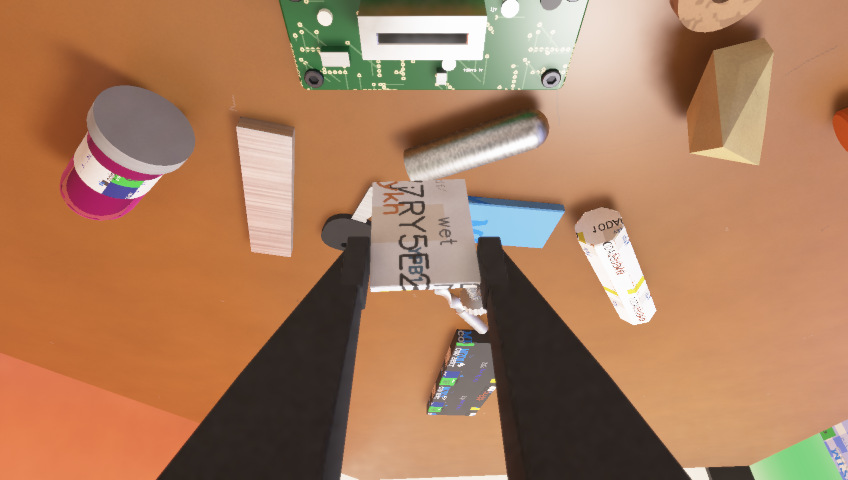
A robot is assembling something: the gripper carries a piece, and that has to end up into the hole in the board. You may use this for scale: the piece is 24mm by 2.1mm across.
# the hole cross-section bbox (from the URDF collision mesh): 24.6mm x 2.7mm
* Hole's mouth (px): (422,39)
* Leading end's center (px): (418,182)
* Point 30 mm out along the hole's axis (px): (422,106)
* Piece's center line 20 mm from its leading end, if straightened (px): (418,244)
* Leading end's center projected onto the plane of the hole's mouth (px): (419,98)
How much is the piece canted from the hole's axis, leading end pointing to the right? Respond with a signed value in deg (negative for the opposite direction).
-3
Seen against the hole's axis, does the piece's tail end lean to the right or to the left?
Right
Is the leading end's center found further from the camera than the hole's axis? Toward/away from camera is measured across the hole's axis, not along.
Yes
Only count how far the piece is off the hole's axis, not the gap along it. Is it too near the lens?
No
